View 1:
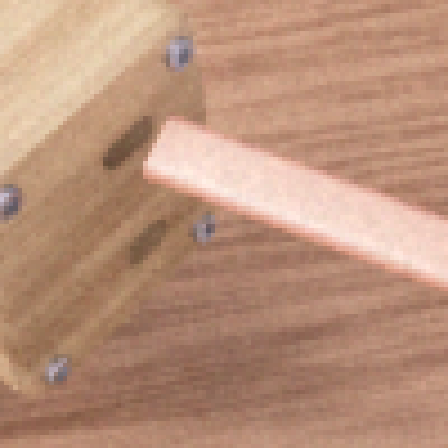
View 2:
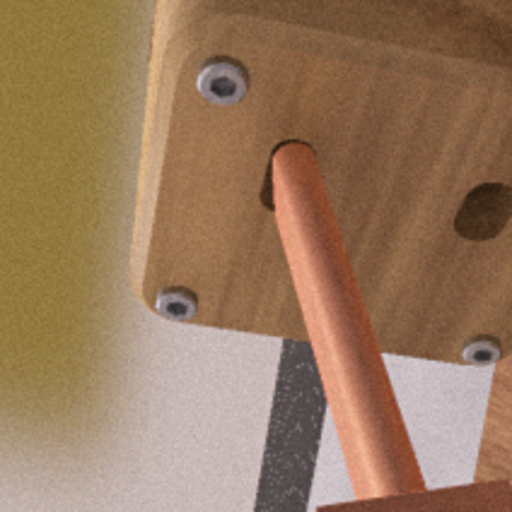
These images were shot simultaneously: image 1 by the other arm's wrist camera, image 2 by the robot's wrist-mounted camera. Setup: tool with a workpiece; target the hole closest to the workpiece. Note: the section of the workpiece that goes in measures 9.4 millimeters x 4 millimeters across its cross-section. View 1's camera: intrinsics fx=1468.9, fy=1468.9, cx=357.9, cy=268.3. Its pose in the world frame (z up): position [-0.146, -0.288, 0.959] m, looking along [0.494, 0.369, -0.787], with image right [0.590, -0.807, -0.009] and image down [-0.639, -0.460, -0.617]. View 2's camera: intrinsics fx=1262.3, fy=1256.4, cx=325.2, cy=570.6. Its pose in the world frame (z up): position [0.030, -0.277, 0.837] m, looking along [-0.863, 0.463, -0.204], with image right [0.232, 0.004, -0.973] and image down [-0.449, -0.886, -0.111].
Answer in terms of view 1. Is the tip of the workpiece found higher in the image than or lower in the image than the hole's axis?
Higher
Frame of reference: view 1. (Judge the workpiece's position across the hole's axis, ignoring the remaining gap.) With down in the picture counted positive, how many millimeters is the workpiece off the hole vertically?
-2 mm
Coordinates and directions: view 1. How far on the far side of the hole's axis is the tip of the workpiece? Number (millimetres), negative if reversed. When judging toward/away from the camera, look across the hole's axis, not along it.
+1
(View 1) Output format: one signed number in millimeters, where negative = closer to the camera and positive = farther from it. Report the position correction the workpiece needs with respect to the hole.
-1
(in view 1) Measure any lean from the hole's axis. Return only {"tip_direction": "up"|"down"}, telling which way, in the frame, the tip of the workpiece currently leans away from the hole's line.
{"tip_direction": "down"}
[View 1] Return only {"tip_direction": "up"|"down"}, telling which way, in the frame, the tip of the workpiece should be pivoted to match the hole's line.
{"tip_direction": "up"}
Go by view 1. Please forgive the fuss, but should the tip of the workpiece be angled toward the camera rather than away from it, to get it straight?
No
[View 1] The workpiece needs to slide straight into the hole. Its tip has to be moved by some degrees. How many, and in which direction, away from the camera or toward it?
15 degrees, away from the camera.
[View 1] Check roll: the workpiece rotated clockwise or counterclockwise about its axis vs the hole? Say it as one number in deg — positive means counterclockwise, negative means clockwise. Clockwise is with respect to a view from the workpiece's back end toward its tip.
+13
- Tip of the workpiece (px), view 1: x=159, y=146
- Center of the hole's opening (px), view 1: x=128, y=143
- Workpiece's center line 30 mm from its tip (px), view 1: x=374, y=227
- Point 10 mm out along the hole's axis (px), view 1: x=188, y=177
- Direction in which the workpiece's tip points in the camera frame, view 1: [-0.93, -0.35, 0.12]
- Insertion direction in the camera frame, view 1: [-0.81, -0.46, 0.37]
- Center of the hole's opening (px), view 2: x=288, y=177
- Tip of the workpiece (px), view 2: x=294, y=187
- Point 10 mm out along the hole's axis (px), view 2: x=286, y=256
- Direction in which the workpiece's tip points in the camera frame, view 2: [-0.18, -0.74, 0.64]
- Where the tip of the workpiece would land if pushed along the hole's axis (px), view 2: x=295, y=162
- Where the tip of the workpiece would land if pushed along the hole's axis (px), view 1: x=140, y=135
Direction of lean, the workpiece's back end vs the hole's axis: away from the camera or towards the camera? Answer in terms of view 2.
Towards
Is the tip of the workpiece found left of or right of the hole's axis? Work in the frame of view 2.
Right
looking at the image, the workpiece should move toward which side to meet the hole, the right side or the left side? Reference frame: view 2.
the left side
